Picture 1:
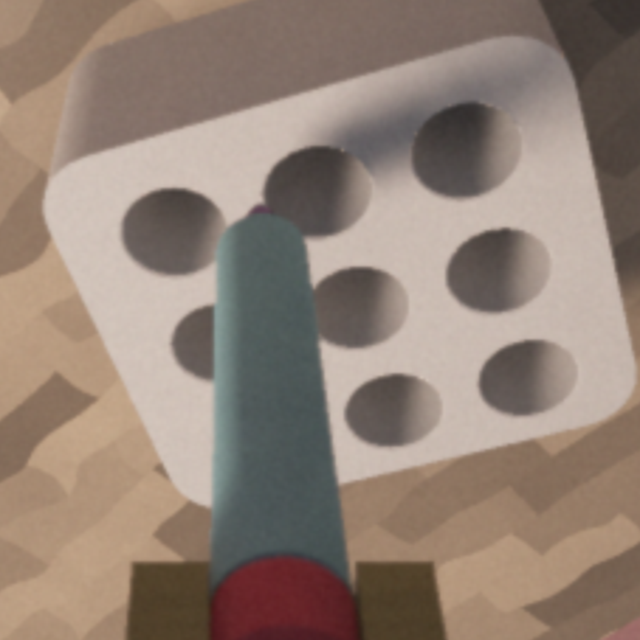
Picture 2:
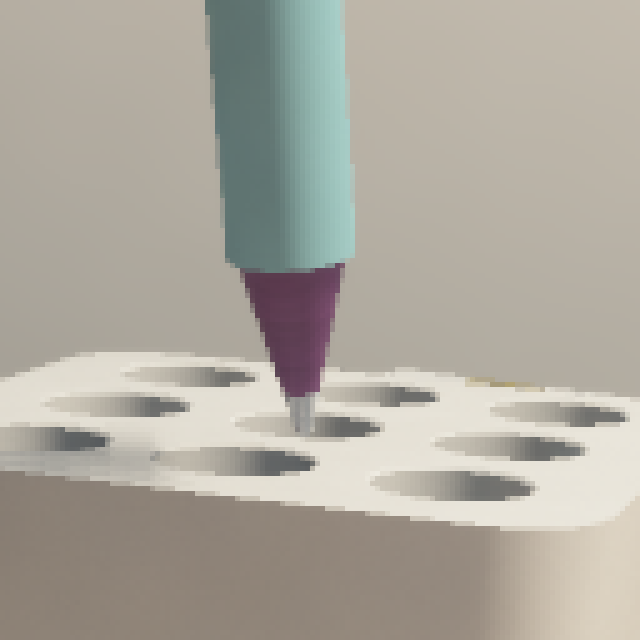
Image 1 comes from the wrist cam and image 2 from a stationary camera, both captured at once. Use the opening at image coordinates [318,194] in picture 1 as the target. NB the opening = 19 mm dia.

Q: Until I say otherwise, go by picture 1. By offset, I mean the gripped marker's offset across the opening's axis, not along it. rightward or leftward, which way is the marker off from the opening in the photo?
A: leftward

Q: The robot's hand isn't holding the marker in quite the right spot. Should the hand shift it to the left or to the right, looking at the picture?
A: It should shift it to the right.

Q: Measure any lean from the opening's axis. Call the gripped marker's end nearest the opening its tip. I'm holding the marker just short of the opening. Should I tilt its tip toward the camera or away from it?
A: Toward the camera.

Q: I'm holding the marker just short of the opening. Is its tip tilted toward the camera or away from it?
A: Away from the camera.

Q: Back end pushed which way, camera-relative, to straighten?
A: Away from the camera.

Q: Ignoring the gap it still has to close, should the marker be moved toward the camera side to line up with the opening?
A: No

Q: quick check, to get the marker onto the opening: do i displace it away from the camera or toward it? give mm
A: away from the camera, 1.4 mm
